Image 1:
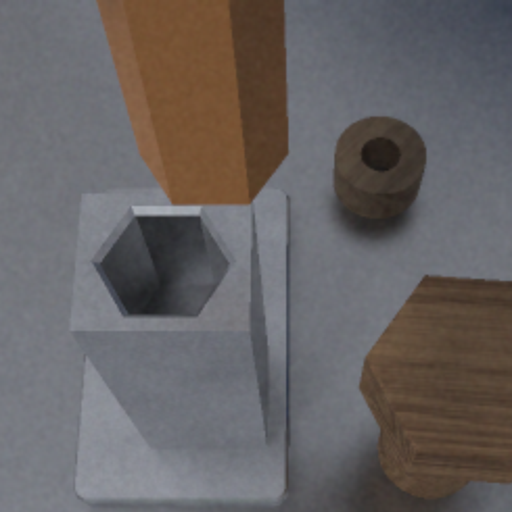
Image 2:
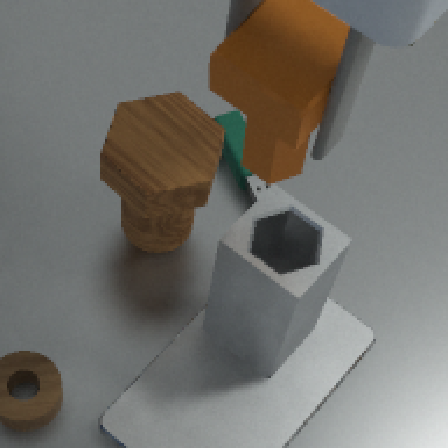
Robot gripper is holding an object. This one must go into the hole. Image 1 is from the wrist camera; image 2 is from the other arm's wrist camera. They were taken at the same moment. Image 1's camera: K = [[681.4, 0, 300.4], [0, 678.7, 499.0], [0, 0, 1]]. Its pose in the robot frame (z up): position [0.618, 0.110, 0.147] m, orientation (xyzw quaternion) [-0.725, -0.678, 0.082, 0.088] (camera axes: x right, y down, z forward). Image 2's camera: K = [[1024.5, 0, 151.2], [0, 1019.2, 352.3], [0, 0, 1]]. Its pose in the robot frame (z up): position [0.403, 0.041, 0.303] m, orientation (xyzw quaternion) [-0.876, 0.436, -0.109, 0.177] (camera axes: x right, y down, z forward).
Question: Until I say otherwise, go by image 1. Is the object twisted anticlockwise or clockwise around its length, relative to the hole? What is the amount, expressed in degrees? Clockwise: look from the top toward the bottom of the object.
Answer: 0°
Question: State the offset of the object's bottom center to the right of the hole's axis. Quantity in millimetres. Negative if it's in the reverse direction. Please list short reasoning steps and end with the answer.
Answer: Bottom at [214, 157], hole at [163, 260]
Gap along the axis ≈ 27.1 mm
Pushed straight in, it lands at [235, 277]
Its miss has a component of 65.2 px to the right
Scale that way ≈ 6.1 px/mm
Offset = 65.2 / 6.1 = 10.7 mm
=> 10.7
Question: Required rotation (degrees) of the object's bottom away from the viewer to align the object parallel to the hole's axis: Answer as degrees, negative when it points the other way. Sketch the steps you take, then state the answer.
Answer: If it were straight, the object would be seen about 41° from end-on
It's seen about 47° from end-on
Its top leans 47 - 41 = 6° away from the viewer, so its bottom points toward the viewer
=> 6
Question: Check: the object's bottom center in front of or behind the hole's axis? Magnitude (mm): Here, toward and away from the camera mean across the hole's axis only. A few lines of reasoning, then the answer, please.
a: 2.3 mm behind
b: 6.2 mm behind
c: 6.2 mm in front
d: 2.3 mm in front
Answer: Image 1: bottom at [214, 157], hole at [163, 260]
Image 2: bottom at [273, 155], hole at [285, 239]
Let g be the gap along the axis, d the offset away from image 1's camera, and s the offset to the right in image 1
s ≈ 10.7 mm
In image 1 it looks 9.8 mm out along the axis: 0.57 g + 0.82 d - 0.06 s = 9.8
In image 2 it looks 20.6 mm out along the axis: 0.52 g - 0.84 d + 0.12 s = 20.6
Solving: g = 27.2 mm, d = -6.2 mm
=> c
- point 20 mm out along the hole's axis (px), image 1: [134, 175]
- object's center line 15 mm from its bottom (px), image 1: [196, 40]
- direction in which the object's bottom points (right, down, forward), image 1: [0.01, 0.34, 0.94]
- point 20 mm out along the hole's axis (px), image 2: [297, 202]
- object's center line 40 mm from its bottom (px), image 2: [288, 68]
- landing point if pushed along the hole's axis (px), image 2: [260, 209]
